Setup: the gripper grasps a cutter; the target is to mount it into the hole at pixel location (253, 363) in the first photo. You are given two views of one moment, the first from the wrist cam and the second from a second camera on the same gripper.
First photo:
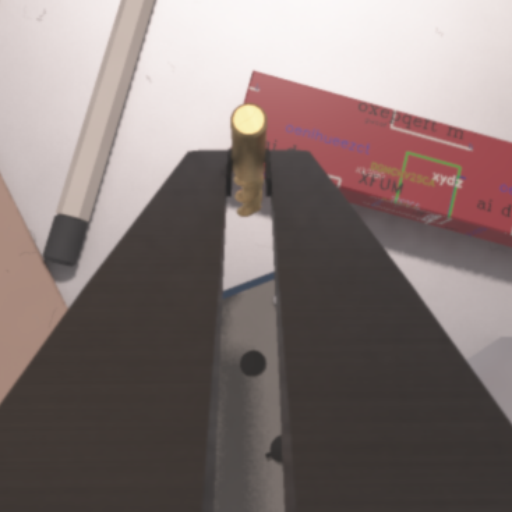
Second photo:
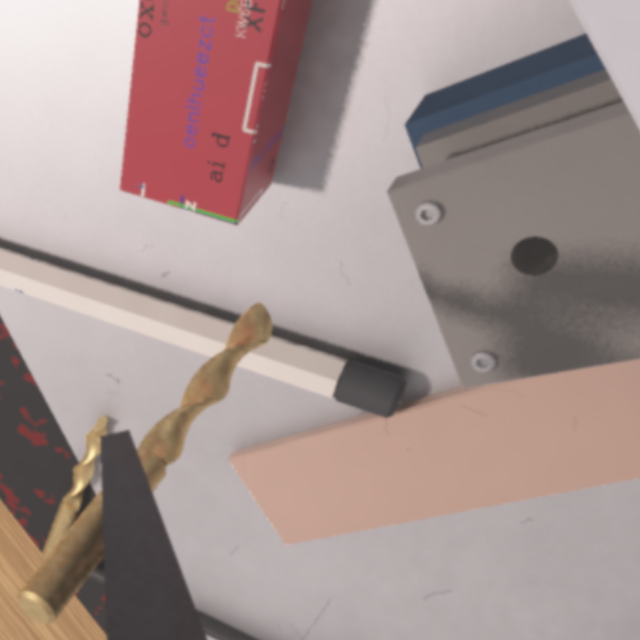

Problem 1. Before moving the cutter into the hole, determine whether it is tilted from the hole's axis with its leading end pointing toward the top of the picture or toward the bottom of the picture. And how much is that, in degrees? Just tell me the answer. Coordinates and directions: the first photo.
5° down
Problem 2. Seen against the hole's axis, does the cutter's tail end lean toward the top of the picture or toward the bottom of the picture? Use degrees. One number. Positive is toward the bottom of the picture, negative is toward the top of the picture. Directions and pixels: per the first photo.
-5
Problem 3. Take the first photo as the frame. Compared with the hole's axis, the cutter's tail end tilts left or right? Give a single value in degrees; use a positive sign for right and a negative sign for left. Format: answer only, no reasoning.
-3
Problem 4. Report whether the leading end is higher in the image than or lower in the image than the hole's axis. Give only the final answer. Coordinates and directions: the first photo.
higher
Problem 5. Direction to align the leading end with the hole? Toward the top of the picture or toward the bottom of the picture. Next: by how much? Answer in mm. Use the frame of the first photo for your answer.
38 mm down
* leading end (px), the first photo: (248, 209)
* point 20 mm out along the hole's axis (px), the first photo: (258, 366)
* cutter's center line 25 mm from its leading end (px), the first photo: (248, 185)
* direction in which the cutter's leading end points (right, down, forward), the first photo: [-0.03, 0.28, 0.96]
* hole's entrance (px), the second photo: (534, 256)
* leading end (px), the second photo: (263, 317)
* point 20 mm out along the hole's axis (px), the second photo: (506, 319)
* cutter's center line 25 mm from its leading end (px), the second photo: (195, 404)
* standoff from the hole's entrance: 22 mm
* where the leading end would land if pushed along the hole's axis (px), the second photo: (306, 256)
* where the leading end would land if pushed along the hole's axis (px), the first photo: (244, 220)
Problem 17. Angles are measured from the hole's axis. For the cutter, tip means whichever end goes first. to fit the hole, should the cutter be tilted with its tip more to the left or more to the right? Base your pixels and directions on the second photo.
left
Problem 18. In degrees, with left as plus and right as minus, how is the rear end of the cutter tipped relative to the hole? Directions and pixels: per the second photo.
+3°
